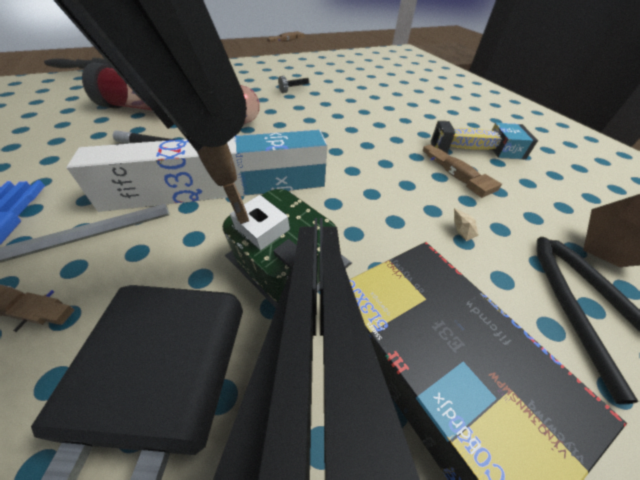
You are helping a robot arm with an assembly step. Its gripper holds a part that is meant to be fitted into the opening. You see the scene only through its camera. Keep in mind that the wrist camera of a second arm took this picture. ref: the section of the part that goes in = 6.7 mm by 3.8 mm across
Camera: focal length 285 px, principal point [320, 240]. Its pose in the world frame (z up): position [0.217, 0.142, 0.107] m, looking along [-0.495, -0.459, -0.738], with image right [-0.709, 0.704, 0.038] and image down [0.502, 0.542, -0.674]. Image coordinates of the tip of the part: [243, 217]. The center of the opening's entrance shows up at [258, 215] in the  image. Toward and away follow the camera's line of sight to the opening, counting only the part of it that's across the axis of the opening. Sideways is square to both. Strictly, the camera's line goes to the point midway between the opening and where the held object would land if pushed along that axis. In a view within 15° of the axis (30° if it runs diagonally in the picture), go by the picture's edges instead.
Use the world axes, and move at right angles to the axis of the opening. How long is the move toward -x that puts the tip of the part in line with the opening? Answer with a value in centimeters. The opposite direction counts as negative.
0.49

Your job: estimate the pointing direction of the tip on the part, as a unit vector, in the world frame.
[-0.15, 0.00, -0.99]

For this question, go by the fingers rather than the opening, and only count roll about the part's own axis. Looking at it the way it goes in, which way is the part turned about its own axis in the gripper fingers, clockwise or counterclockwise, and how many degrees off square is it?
23.5° clockwise

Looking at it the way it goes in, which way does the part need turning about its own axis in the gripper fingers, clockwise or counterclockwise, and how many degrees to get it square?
23.5° counterclockwise

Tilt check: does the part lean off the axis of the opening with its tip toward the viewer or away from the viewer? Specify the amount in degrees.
1.5 deg away

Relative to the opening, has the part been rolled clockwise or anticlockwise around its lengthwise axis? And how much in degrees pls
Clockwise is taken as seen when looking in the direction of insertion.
23.5 deg clockwise

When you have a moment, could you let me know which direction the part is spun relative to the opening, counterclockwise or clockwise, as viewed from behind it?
Clockwise

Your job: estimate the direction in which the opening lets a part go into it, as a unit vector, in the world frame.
[-0.09, 0.00, -1.00]

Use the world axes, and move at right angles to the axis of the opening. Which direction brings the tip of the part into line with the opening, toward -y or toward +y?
+y

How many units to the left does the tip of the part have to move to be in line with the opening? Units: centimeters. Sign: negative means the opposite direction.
-0.56

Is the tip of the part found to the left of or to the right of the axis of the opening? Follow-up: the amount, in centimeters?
0.56 cm left

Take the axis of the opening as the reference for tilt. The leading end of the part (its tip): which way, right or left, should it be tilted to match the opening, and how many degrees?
Left, 3.3°
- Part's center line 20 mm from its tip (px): [225, 177]
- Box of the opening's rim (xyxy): [247, 207, 269, 223]
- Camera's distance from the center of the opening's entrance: 11.3 cm
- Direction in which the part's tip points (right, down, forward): [0.07, 0.59, 0.81]

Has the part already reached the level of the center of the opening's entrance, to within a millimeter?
Yes
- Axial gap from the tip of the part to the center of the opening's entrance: 0.05 cm
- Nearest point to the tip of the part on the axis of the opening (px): [258, 214]
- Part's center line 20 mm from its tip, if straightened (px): [228, 175]
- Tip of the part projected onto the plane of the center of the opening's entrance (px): [243, 218]
